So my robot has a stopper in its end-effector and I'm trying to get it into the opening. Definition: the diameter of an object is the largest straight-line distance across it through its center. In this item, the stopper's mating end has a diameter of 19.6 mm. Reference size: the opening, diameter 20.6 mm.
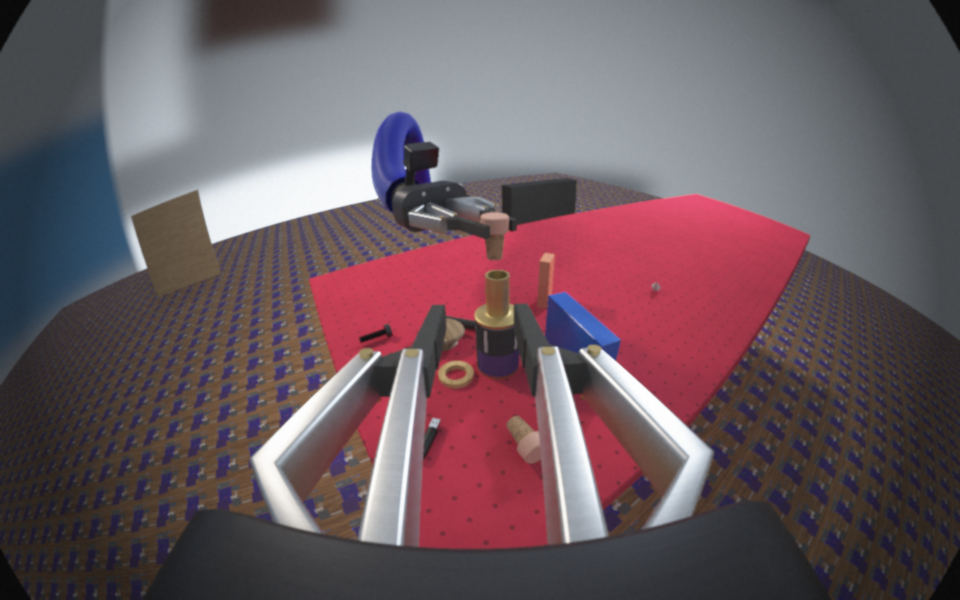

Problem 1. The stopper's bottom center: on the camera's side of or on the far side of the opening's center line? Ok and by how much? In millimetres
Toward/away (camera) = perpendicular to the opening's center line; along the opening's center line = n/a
Hard to tell from this view: somewhere between 0.0 mm and 11.0 mm to the far side. I'd look again from closer, or from another side.
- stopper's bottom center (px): (494, 257)
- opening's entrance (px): (497, 274)
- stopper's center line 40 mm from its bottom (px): (494, 219)
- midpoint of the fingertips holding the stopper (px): (501, 229)
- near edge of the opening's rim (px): (497, 279)
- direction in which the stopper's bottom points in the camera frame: [0.01, 0.88, 0.48]
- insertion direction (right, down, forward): [0.03, 0.87, 0.50]
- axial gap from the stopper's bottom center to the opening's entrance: 17.0 mm
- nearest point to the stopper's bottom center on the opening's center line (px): (497, 259)
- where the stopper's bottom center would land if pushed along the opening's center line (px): (494, 272)
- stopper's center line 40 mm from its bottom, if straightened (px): (493, 219)
